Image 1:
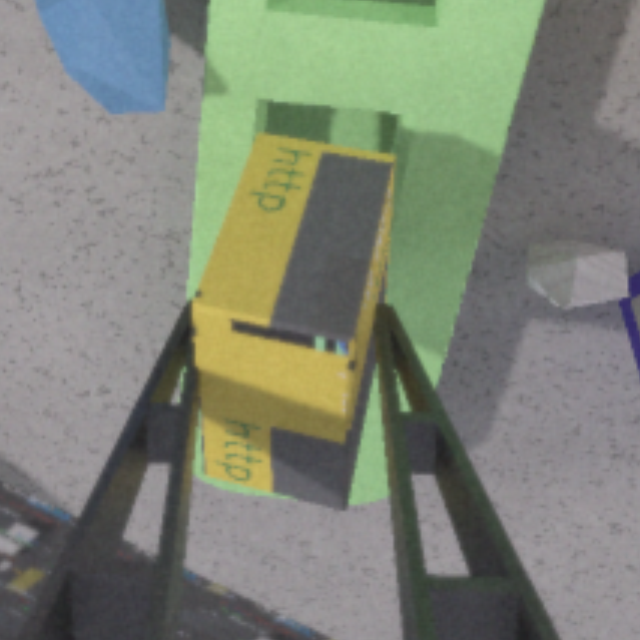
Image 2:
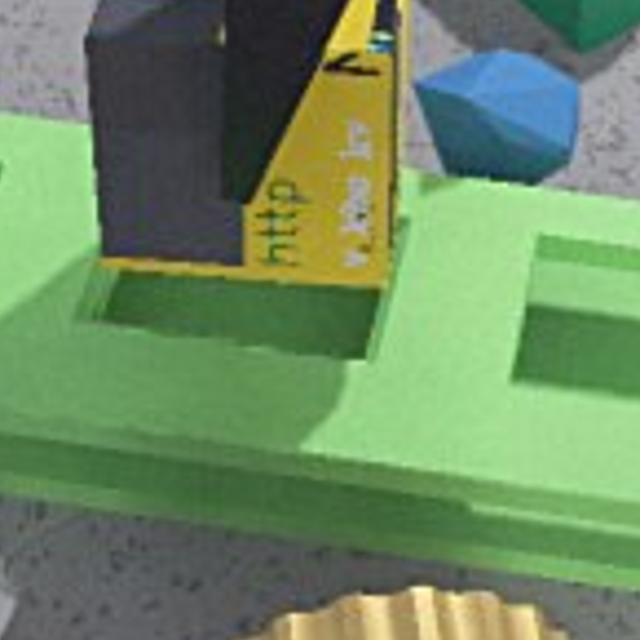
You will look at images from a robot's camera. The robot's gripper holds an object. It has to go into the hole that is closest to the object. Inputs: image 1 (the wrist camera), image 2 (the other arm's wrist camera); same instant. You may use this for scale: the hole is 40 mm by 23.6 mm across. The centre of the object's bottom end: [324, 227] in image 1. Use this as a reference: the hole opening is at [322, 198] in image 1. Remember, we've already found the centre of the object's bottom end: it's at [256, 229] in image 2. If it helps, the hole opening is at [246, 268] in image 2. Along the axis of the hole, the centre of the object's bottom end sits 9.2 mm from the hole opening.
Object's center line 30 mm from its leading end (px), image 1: [285, 366]
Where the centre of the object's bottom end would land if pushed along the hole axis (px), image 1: [324, 189]
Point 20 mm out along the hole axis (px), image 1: [322, 284]
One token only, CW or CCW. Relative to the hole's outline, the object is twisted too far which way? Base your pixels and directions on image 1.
CCW
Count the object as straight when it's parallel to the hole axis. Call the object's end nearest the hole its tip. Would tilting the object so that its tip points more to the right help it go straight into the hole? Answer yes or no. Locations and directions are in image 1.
no
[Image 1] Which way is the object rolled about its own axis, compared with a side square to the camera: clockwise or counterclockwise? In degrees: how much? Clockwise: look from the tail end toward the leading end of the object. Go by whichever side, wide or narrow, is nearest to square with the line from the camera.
Counterclockwise, 10 deg
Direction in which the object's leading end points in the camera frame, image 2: [-0.06, 0.81, 0.58]
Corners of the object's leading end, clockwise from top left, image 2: [138, 174], [397, 193], [382, 288], [107, 268]
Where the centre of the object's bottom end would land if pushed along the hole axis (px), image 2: [261, 270]
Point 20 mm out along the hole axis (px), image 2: [235, 176]
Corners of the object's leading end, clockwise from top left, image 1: [262, 133], [391, 154], [381, 314], [265, 290]
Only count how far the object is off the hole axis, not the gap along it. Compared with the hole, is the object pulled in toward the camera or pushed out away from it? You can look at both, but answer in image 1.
Pulled in
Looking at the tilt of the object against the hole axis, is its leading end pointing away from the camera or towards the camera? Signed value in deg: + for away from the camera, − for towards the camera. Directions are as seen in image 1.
+1
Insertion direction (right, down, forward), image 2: [-0.03, 0.68, 0.73]
